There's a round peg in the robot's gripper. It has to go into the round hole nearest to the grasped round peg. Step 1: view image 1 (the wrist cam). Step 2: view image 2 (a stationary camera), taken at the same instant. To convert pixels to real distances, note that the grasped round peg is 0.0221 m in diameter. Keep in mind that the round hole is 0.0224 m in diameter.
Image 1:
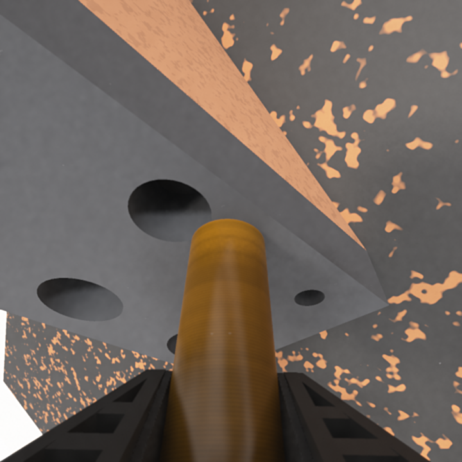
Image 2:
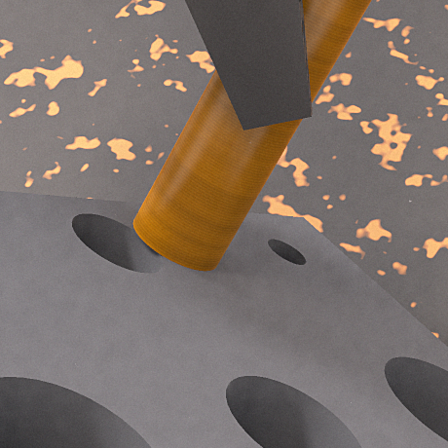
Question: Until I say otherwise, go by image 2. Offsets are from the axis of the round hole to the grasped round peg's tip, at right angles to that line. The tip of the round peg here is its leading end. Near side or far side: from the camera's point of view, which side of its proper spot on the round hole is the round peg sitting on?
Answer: Far side

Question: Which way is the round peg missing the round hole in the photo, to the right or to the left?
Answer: It's missing it to the right.

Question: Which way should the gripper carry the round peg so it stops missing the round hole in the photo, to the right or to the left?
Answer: It should carry it to the left.
